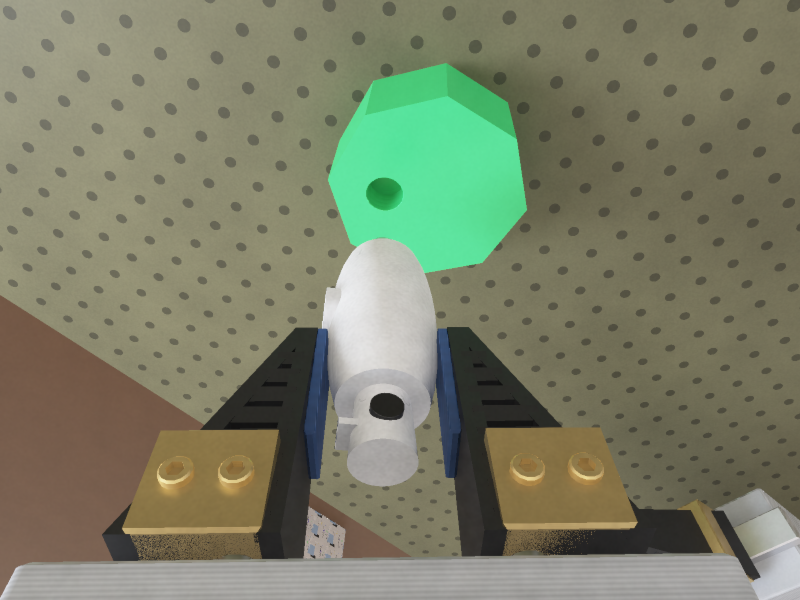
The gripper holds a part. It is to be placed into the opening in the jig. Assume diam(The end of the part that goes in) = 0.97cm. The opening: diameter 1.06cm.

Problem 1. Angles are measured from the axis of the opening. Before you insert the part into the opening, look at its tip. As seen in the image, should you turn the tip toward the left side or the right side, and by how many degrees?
The right side, 4 degrees
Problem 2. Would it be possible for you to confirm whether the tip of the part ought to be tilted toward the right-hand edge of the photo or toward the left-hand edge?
It ought to be tilted toward the right-hand edge.
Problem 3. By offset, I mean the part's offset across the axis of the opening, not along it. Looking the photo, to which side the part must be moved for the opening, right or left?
Left
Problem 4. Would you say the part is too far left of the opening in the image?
No
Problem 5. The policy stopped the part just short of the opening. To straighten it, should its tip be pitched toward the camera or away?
Its tip should be pitched toward the camera.
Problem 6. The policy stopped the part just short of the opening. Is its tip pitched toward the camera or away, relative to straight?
Its tip is pitched away from the camera.
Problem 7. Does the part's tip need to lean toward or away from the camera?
It needs to lean toward the camera.
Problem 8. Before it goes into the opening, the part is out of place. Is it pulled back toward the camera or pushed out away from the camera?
Pushed out
